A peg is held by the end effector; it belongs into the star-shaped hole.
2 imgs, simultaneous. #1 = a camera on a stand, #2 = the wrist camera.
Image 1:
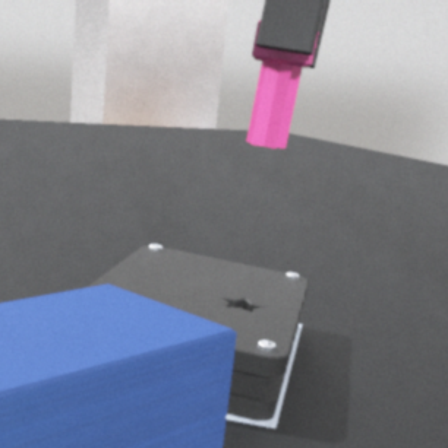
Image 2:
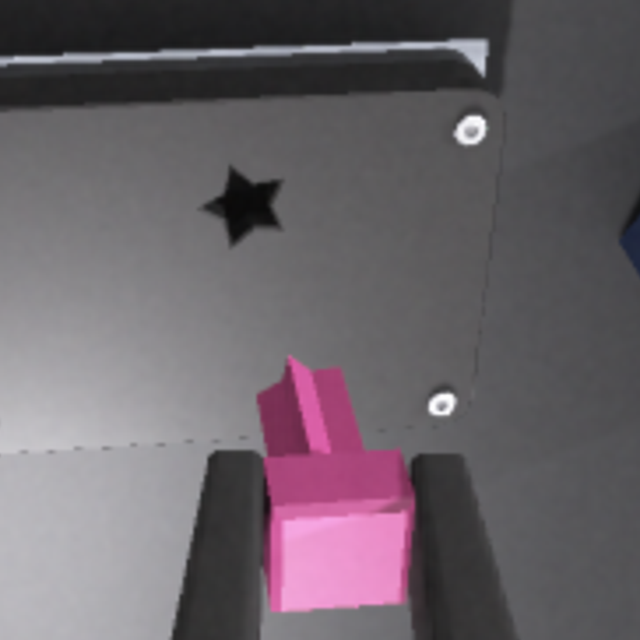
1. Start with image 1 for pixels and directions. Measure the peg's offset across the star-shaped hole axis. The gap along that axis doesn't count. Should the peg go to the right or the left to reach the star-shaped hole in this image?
The right
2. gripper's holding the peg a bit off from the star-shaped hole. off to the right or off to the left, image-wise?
to the left
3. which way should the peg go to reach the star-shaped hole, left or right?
right
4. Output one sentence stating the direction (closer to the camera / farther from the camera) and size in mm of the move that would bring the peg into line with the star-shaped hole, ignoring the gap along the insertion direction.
Move it 2.0 mm farther from the camera.
